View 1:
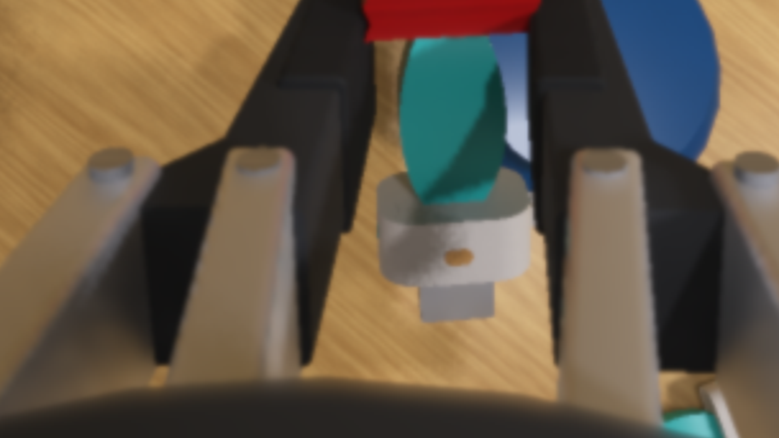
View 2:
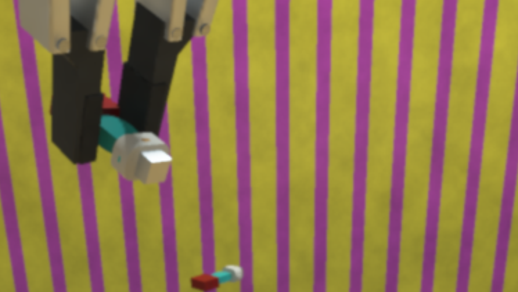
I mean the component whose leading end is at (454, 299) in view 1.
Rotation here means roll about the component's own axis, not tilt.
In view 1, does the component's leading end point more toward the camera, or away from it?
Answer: away

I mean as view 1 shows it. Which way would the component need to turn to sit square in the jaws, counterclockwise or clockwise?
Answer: clockwise
